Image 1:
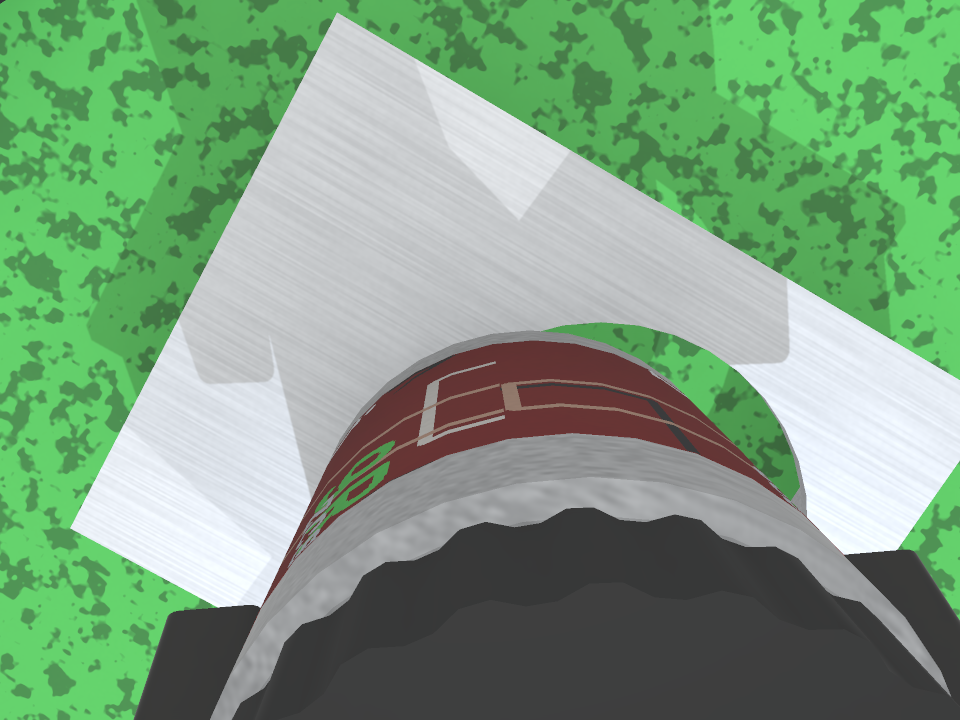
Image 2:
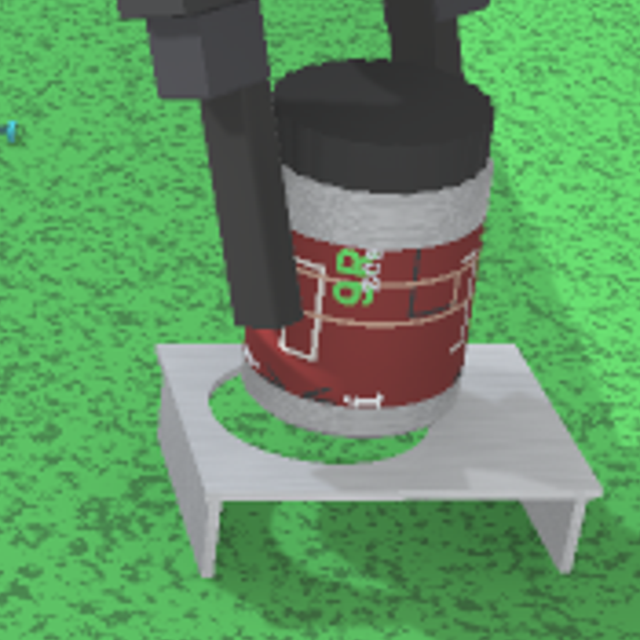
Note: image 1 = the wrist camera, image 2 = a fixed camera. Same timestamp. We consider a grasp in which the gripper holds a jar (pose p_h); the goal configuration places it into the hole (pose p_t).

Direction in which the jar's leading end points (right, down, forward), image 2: [-0.04, 0.78, 0.63]
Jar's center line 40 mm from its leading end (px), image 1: (553, 685)
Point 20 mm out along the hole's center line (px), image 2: (328, 339)
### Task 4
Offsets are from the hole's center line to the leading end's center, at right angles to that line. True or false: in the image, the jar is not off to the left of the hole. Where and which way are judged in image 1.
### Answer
False
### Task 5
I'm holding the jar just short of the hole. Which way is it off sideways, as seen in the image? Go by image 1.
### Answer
Left.
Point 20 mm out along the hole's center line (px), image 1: (611, 587)
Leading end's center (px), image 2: (349, 387)
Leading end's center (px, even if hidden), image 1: (527, 535)
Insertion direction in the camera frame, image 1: [0.03, -0.19, 0.98]
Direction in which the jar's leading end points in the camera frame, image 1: [-0.02, -0.19, 0.98]
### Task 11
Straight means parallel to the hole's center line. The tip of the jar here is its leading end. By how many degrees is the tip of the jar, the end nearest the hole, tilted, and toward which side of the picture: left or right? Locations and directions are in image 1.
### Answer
2° to the left
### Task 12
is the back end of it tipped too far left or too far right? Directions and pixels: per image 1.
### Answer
right
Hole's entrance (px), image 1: (596, 528)
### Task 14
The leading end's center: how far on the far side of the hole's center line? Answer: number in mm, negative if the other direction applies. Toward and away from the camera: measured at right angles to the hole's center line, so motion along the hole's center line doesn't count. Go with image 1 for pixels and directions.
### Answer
-1.9
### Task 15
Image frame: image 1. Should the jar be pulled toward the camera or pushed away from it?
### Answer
pushed
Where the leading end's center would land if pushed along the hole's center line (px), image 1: (526, 525)
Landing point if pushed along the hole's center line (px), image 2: (347, 400)
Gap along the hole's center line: 3.8 mm
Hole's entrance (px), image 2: (319, 408)
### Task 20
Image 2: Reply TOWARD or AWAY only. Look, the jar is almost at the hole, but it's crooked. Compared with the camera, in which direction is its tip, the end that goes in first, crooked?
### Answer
AWAY
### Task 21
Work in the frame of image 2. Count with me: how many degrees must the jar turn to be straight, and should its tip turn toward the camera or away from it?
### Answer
2 degrees, toward the camera.
